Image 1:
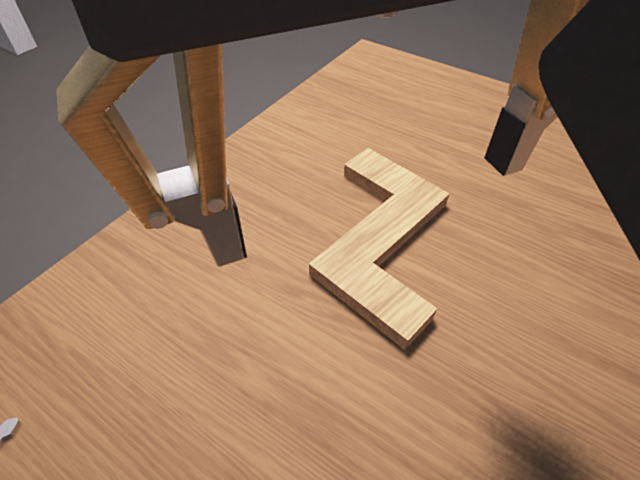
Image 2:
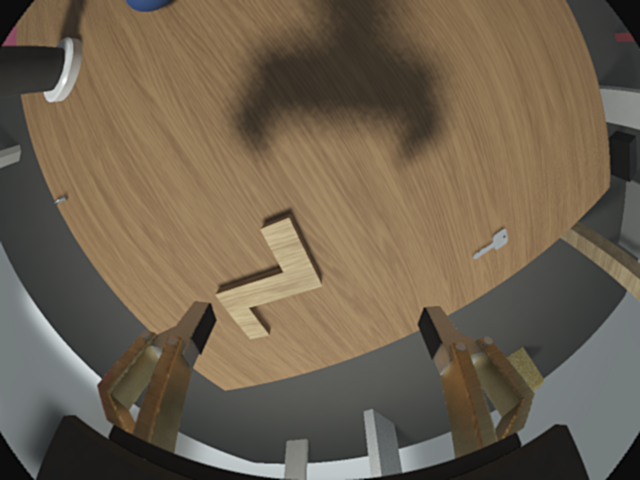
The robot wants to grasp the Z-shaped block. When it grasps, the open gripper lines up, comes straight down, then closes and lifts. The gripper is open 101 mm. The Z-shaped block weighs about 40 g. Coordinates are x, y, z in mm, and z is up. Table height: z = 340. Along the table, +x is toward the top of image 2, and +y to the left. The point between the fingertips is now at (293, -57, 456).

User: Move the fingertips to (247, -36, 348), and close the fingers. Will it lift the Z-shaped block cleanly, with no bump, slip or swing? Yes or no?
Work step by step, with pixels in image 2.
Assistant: Open fingertips: (246, 269) and (349, 271)
Their height above the table: 8 mm
Way in: clear.
The fingers overlap it by 4 mm from their tips.
Width at the pads: 42 mm
Once gripped, the pads press on it about 20° from head-on.
Weight: about 40 g
Center of mass: (265, 288), 40 mm horizontally from the middle of where it's gripped
The pads can hold that.
Answer: Yes

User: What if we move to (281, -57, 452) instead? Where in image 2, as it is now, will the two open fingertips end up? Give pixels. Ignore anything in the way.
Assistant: (223, 322) and (411, 325)

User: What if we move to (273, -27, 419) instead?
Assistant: (201, 293) and (349, 301)

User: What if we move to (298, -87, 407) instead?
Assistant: (285, 254) and (436, 256)

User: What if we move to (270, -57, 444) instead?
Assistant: (231, 325) and (403, 328)
